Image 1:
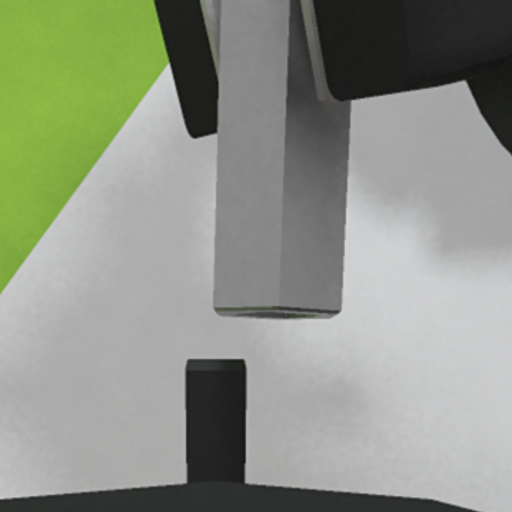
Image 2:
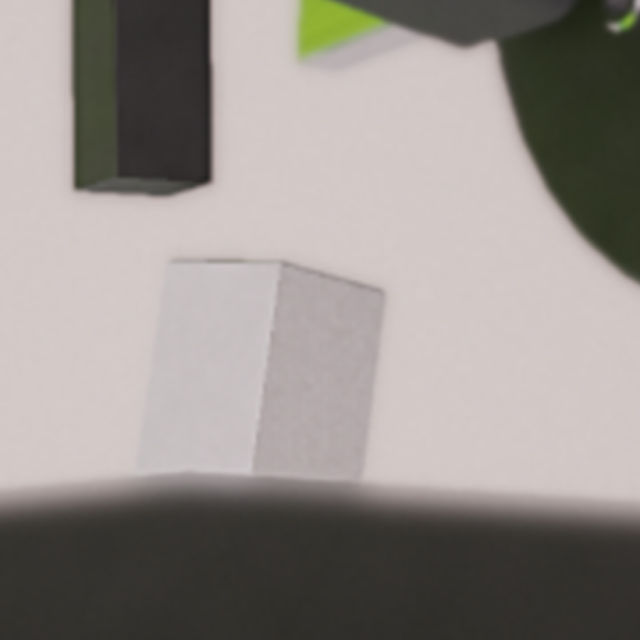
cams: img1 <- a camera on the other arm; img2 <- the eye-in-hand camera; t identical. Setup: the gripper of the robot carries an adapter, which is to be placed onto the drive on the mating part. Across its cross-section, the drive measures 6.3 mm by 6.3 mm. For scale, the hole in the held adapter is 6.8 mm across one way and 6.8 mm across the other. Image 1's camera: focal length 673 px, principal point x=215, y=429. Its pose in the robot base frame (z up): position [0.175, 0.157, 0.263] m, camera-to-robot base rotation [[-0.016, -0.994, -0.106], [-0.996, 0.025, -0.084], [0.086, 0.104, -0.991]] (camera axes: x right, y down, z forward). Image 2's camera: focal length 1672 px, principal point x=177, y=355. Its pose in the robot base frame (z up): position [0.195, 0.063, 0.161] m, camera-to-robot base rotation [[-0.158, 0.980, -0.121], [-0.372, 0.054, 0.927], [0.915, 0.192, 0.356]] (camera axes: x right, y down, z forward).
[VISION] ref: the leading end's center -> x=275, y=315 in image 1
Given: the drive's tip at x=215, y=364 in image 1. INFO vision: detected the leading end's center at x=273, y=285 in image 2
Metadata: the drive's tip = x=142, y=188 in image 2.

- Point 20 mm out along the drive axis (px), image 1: x=215, y=163
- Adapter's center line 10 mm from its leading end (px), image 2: x=248, y=466
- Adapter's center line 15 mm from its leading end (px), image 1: x=281, y=154
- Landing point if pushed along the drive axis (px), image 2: x=271, y=178
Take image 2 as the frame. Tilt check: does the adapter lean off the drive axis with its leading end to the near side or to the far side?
Far side
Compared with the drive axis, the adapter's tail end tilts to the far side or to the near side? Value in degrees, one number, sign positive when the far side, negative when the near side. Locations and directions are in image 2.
-7
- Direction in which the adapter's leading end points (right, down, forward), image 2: [0.15, -0.98, 0.16]
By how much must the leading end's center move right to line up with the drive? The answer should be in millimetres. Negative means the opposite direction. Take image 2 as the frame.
-7
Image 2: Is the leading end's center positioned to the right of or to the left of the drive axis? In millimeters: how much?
Right, 7 mm
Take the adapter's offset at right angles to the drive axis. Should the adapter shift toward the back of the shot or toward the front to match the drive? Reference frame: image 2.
Toward the back
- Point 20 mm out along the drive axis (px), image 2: x=147, y=545
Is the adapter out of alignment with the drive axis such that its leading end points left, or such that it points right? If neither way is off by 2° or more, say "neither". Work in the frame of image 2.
Right
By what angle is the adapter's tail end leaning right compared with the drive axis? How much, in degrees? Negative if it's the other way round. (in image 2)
-9
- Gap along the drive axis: 6 mm
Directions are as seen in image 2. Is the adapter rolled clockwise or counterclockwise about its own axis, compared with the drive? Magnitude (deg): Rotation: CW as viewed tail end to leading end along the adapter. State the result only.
Counterclockwise, 27°
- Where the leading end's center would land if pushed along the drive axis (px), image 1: x=273, y=374
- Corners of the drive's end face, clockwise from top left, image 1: x=187, y=358, x=244, y=358, x=247, y=370, x=184, y=370
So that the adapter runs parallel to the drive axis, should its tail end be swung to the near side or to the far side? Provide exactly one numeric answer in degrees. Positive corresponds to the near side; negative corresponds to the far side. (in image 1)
11
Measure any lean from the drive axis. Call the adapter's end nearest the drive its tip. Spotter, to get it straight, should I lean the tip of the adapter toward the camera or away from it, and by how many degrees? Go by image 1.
Away from the camera, 11°
